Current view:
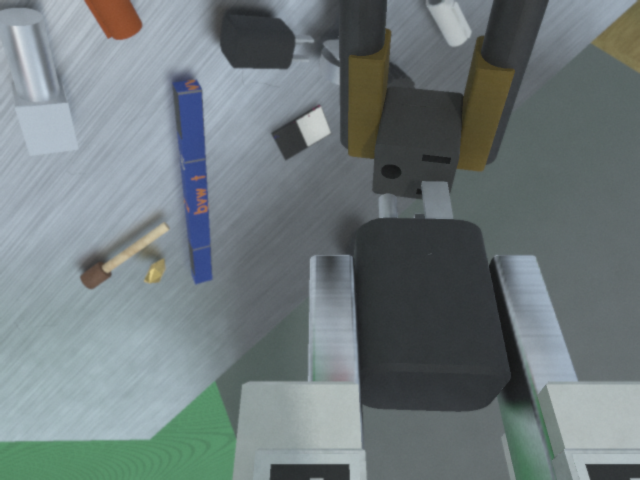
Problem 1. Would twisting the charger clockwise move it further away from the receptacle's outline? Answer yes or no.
Yes
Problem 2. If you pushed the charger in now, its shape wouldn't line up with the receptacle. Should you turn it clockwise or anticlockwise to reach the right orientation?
Turn it anticlockwise.
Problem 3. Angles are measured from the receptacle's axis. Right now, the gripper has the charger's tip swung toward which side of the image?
Left
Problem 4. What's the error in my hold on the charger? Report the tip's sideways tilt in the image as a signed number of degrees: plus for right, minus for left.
-10°
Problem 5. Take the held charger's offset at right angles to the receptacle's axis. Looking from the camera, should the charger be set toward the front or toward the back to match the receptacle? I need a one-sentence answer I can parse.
It should be set toward the front.
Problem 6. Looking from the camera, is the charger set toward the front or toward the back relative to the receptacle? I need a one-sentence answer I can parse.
It is set toward the back.
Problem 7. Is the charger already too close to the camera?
No
